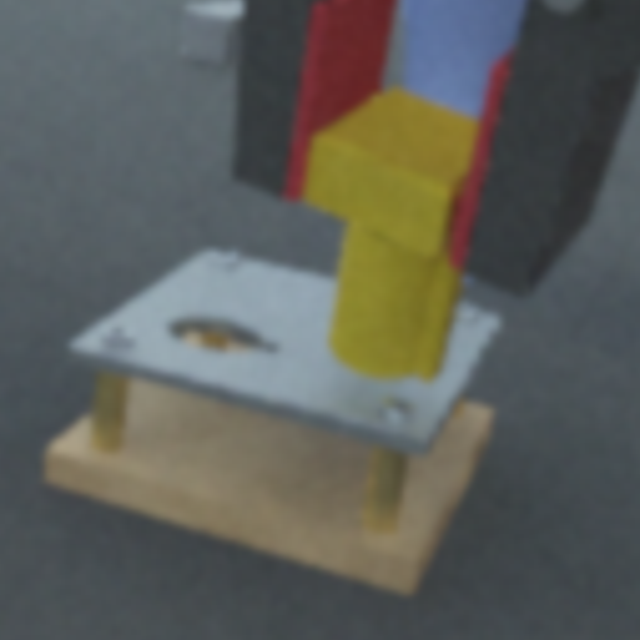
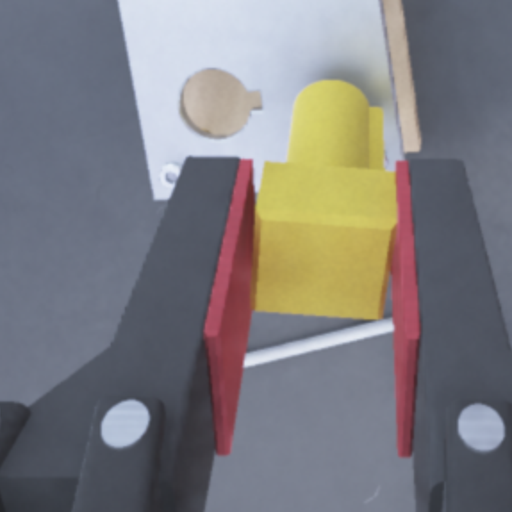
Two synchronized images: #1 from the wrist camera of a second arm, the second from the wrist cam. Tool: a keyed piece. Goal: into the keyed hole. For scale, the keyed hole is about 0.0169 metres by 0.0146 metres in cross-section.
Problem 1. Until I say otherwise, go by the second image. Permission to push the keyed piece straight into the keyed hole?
No. Swing the keyed piece's back end 8° left and 16° up in the image, pivoting on its tip. Roll it 15° counterclockwise, as seen from its back end. Move the keyed piece 24.5 mm left and 1.9 mm down in the image. Then guide it straight in.
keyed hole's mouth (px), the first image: (216, 333)
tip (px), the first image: (377, 347)
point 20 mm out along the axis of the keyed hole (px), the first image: (232, 207)
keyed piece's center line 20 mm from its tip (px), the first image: (400, 233)
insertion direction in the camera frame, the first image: [-0.09, 0.97, 0.21]
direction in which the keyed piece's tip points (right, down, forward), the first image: [-0.03, 0.86, 0.50]
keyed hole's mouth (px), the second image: (214, 105)
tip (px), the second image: (331, 111)
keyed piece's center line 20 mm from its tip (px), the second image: (326, 190)
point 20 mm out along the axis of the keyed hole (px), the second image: (175, 149)
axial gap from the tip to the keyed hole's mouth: 4.5 mm
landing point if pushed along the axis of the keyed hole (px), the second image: (335, 102)
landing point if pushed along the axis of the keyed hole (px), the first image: (373, 376)

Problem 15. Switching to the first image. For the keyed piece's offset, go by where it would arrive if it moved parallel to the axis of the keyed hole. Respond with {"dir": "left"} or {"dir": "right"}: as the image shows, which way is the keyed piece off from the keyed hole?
{"dir": "right"}

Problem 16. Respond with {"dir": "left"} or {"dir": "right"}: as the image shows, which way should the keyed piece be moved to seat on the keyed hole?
{"dir": "left"}

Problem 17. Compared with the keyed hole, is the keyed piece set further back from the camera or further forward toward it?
Further forward

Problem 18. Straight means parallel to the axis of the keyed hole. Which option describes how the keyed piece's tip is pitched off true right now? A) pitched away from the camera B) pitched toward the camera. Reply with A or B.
A

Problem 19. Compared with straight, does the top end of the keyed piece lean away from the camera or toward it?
toward
